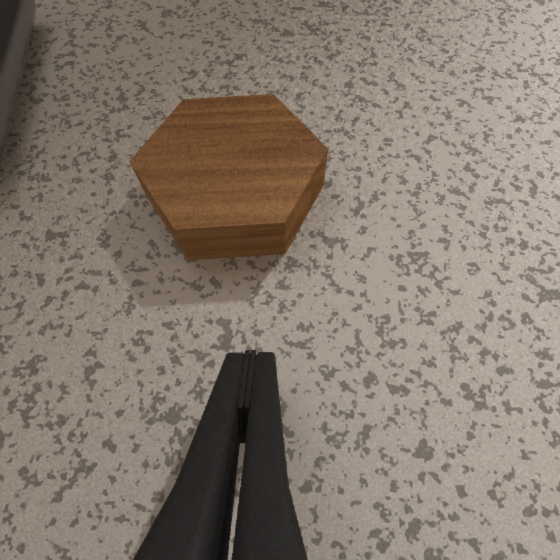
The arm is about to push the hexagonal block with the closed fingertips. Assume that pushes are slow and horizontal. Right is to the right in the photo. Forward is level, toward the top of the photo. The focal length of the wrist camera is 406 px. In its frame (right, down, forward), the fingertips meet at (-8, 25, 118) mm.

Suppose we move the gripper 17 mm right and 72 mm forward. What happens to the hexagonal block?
It slides, and turns counterclockwise by about 30° (seen from above).

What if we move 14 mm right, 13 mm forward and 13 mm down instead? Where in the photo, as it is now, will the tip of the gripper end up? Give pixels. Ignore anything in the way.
(298, 337)

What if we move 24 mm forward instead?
(253, 291)
